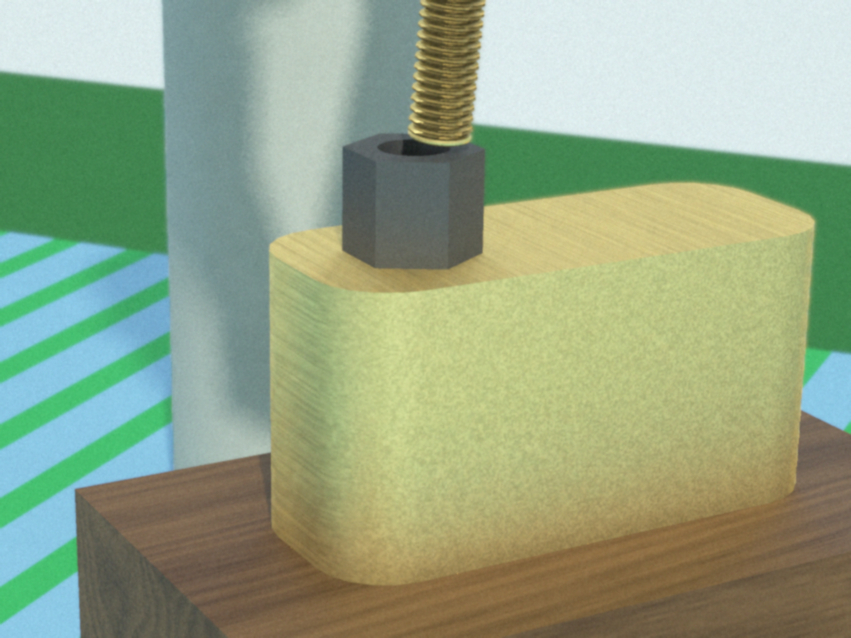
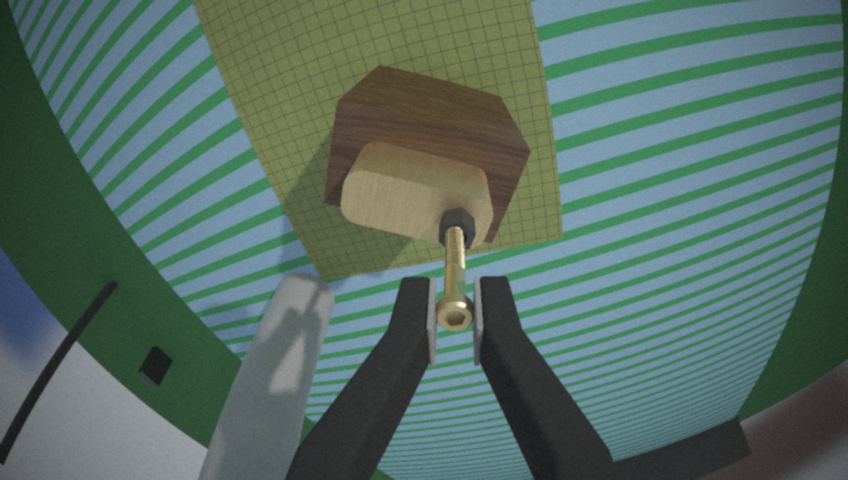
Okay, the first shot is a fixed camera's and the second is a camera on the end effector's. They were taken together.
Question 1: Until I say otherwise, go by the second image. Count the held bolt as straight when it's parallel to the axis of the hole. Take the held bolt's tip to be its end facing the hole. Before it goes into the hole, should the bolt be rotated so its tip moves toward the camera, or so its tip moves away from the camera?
It should be rotated so its tip moves toward the camera.
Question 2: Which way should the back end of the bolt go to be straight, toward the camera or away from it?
Away from the camera, by 6°.
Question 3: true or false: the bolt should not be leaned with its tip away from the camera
true
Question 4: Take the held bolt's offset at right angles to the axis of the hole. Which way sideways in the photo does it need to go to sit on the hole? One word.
right
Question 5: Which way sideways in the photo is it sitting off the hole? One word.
left
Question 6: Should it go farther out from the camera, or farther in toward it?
Farther out from the camera, 3.2 mm.
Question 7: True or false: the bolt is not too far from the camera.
True
